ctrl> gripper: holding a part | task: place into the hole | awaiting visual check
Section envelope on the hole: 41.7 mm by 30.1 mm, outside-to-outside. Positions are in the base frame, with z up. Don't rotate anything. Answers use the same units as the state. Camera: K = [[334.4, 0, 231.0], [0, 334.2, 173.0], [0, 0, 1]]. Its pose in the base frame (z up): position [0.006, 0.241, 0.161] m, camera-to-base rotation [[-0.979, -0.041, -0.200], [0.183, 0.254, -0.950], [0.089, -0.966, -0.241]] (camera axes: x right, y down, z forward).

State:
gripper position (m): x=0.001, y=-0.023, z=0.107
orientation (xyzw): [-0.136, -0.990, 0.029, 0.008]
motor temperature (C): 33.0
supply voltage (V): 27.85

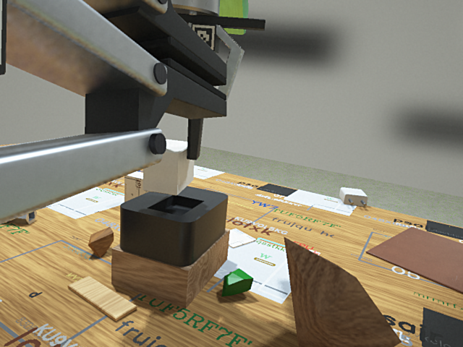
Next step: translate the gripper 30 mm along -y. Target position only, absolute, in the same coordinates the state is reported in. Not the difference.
x=0.001, y=-0.053, z=0.107
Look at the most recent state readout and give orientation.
[-0.136, -0.990, 0.029, 0.008]
